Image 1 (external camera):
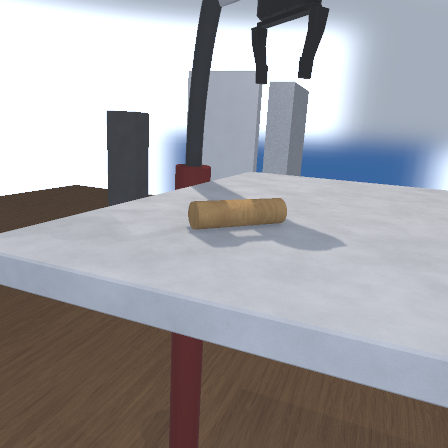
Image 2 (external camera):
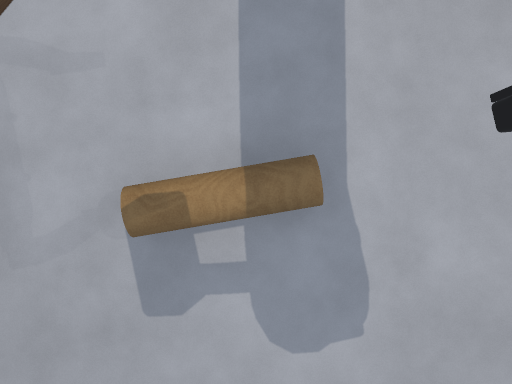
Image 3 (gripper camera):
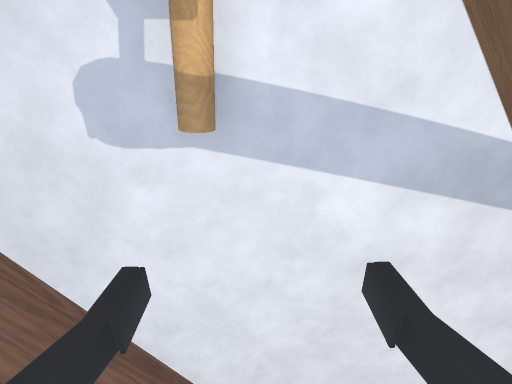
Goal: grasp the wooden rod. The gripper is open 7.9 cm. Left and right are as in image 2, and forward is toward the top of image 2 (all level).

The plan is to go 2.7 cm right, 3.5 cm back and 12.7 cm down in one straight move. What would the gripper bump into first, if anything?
Nothing
